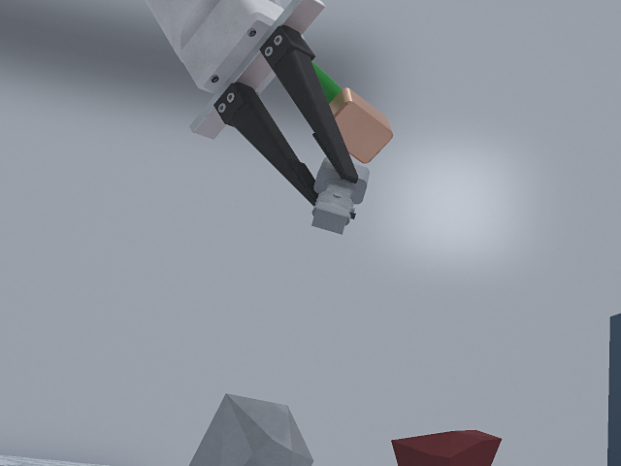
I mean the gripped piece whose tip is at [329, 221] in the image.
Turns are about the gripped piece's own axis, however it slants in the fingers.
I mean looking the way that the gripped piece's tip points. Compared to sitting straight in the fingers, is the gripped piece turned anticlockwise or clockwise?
Clockwise
